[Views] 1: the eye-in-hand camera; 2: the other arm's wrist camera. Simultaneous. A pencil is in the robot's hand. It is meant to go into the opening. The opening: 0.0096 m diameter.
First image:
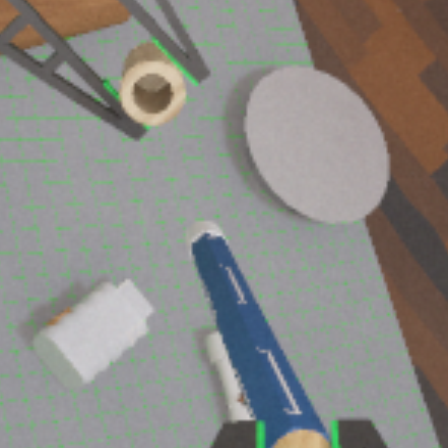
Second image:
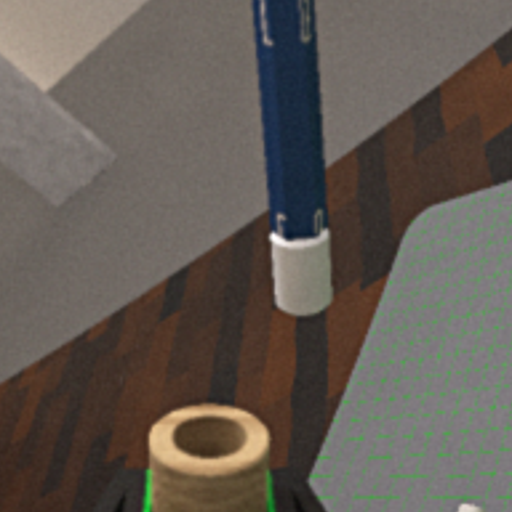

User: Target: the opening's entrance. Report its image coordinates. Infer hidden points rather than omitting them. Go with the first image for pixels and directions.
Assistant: (152, 93)
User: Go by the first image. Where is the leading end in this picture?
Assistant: (203, 237)
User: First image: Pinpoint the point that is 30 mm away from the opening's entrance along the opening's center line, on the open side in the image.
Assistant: (152, 120)
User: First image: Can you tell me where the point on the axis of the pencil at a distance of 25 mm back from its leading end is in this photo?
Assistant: (214, 262)
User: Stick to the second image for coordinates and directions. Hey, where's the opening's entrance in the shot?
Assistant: (209, 436)
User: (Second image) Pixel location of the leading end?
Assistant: (304, 304)
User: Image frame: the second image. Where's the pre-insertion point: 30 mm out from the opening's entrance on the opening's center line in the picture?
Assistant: (210, 229)
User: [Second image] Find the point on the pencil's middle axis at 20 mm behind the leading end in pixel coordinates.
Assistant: (297, 193)
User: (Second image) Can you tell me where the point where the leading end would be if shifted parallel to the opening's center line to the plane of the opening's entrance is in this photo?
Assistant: (303, 311)
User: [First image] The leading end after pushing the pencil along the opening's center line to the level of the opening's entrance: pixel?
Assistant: (203, 235)
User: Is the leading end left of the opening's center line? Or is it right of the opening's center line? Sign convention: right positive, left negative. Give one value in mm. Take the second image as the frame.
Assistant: +12.7
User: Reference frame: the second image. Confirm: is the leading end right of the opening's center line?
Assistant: yes
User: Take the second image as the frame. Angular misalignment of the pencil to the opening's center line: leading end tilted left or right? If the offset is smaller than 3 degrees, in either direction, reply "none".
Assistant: right
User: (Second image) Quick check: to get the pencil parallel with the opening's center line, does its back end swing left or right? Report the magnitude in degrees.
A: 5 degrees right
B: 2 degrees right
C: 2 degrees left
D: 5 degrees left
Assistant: A
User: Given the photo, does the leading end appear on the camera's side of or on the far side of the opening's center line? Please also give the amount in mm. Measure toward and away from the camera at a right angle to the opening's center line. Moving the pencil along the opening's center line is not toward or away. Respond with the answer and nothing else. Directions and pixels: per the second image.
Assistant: 34.2 mm to the far side
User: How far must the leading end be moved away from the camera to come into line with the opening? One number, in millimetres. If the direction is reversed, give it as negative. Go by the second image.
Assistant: -34.2
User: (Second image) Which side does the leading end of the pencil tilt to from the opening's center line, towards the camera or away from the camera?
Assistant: away
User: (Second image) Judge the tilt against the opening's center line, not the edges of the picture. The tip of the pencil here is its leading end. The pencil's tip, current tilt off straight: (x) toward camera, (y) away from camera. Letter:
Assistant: y
